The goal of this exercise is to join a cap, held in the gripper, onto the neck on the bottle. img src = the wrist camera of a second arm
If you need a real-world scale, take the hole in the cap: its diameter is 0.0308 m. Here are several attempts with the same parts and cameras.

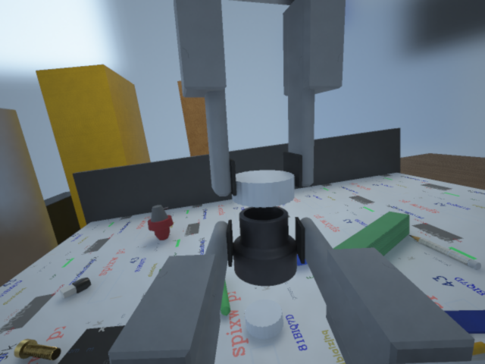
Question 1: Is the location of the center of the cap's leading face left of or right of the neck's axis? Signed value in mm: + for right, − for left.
0.0

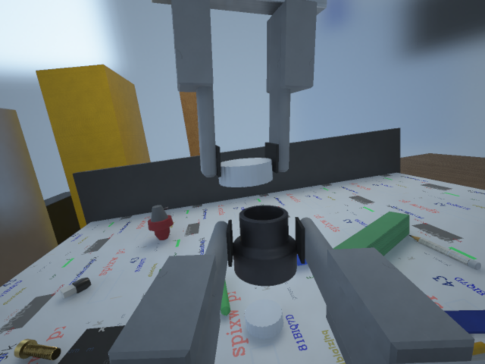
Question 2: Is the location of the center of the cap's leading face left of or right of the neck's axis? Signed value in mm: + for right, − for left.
-10.4

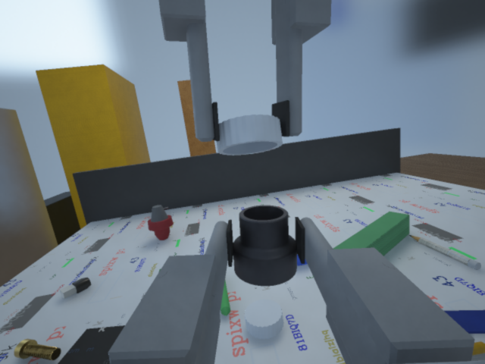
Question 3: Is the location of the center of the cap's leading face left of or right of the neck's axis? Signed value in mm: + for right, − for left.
-6.3

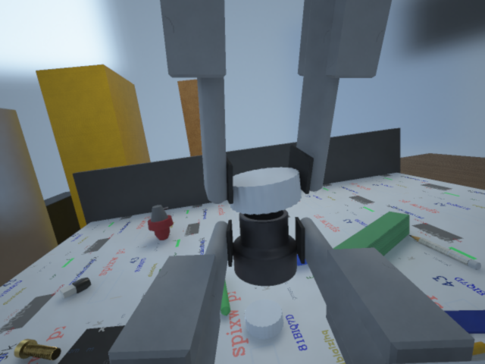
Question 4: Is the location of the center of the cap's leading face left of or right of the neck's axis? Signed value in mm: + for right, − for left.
1.3

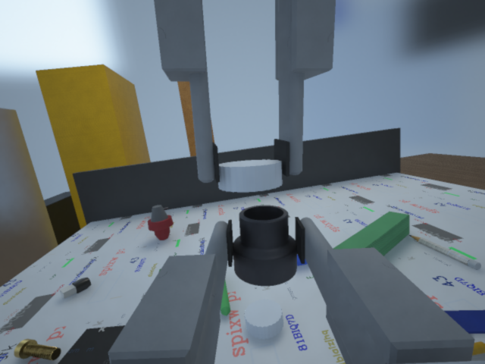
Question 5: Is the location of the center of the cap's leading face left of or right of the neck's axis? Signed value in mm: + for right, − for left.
-7.1

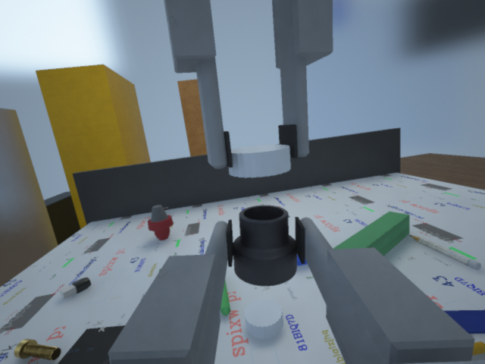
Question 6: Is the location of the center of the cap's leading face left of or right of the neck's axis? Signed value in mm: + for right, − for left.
-1.4

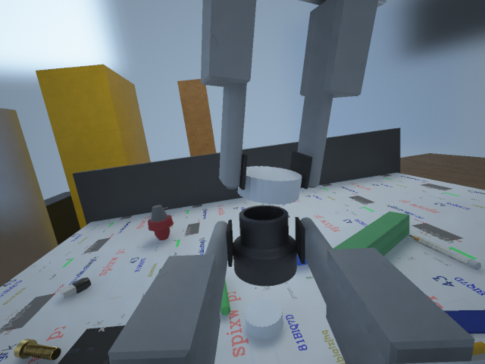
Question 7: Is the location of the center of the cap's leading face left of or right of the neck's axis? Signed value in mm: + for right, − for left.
3.1

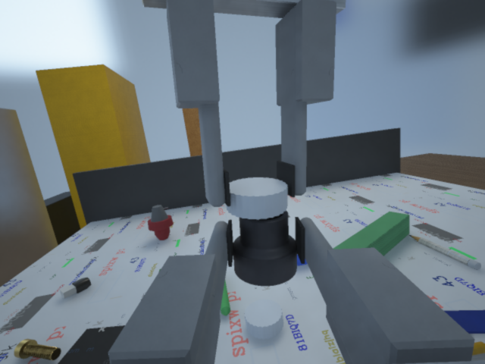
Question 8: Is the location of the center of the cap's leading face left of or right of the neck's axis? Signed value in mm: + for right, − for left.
-4.0
